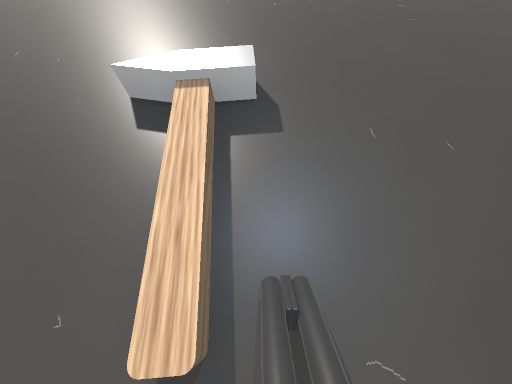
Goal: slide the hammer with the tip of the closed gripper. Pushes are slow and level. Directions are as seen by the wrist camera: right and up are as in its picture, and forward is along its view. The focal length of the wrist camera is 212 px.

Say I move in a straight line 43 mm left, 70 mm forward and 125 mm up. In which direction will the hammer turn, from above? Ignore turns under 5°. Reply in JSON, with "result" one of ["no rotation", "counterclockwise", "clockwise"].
{"result": "counterclockwise"}
